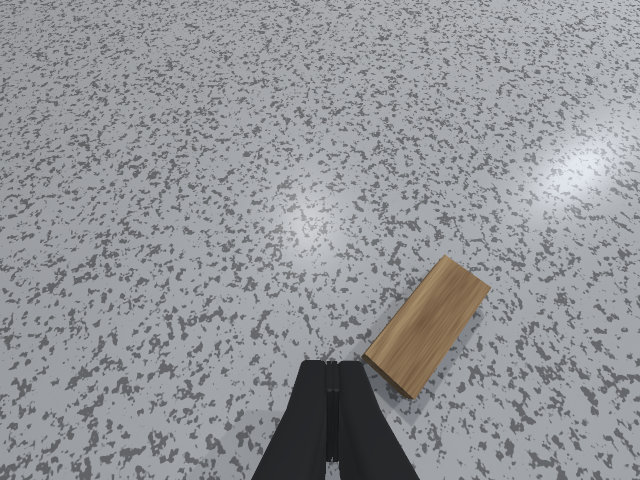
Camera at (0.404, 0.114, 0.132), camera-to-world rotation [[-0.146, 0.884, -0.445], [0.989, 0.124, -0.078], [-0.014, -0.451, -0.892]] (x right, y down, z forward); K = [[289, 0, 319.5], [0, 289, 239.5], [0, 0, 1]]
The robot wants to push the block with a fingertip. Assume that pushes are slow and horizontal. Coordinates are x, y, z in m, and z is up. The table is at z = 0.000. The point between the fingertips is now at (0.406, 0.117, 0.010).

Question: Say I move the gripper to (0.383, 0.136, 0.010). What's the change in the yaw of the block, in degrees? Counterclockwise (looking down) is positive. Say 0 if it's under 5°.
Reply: -11
